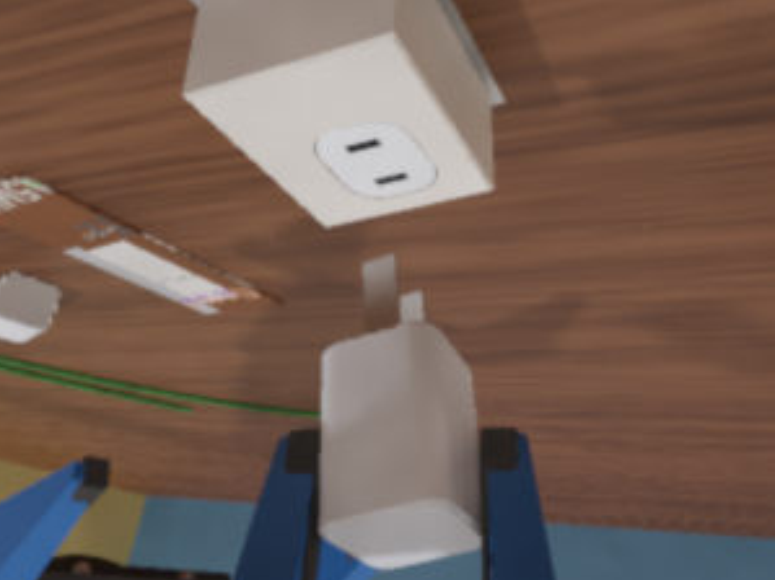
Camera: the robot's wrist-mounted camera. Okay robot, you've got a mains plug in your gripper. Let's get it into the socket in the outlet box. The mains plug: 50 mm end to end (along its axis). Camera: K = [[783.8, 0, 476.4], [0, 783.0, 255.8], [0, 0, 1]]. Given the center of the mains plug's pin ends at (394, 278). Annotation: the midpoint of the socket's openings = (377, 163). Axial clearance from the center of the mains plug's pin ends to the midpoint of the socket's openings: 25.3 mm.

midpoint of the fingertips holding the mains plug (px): (404, 438)
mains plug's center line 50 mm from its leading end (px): (407, 539)
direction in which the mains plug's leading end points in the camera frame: [-0.10, -0.78, 0.62]
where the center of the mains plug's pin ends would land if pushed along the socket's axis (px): (397, 168)
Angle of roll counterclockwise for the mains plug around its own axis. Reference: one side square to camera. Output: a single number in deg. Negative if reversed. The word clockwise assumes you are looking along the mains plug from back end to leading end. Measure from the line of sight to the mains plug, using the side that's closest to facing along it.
22.8
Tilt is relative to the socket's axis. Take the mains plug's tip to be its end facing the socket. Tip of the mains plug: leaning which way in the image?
Left
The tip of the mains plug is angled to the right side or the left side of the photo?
It is angled to the left side.
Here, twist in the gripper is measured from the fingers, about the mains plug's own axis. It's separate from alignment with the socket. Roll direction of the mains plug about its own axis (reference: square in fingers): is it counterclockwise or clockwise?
counterclockwise
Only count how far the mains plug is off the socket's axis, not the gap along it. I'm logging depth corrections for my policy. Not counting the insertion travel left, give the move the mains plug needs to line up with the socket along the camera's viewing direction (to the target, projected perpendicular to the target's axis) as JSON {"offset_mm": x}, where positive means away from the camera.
{"offset_mm": -2}
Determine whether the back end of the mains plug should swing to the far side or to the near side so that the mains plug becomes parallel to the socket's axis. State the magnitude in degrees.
far side, 11.1°
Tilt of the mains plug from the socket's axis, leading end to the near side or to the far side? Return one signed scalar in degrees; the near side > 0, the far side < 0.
-11.1
